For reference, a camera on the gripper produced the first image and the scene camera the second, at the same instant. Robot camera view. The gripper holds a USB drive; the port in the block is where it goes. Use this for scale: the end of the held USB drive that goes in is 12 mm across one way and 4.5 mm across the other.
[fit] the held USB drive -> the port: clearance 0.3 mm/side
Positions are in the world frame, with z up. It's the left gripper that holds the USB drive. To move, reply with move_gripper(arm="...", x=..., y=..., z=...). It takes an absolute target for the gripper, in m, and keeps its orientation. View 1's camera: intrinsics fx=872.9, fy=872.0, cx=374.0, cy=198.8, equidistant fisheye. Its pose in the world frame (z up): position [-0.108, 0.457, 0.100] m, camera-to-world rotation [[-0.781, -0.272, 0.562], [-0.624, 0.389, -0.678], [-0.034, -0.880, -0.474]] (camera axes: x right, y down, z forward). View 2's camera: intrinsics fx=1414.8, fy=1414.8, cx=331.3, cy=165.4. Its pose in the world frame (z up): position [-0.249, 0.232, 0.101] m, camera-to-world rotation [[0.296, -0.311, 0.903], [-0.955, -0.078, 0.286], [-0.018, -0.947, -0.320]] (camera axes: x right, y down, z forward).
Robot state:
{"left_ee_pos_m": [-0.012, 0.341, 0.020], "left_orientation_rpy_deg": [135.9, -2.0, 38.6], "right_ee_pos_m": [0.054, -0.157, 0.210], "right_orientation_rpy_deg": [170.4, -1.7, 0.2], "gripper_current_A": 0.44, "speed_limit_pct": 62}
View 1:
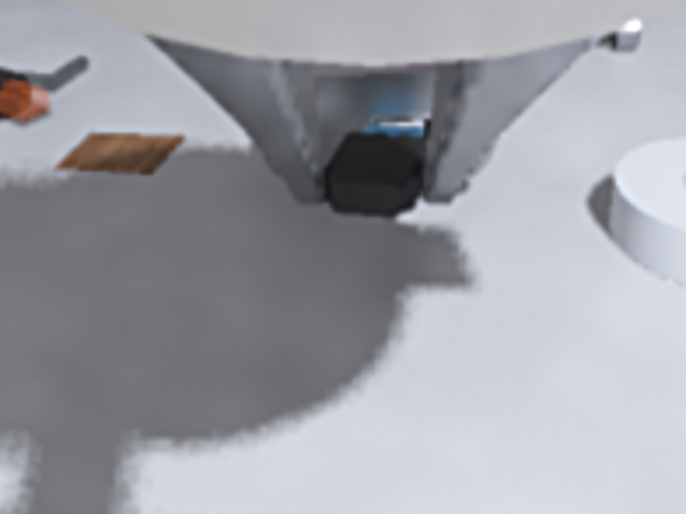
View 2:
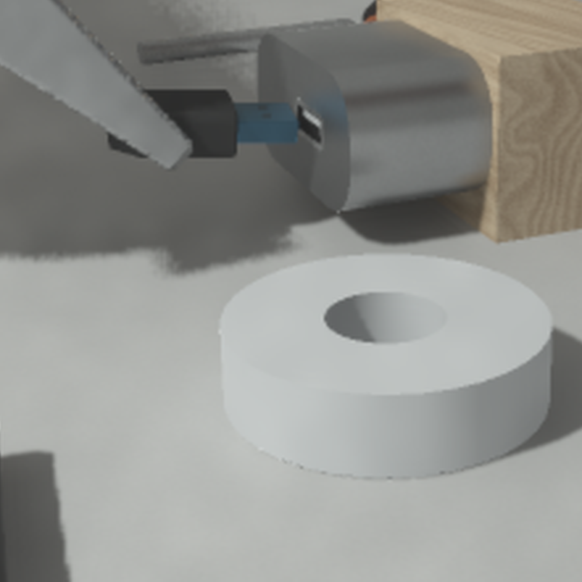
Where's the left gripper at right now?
[-0.012, 0.341, 0.020]
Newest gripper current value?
0.44 A
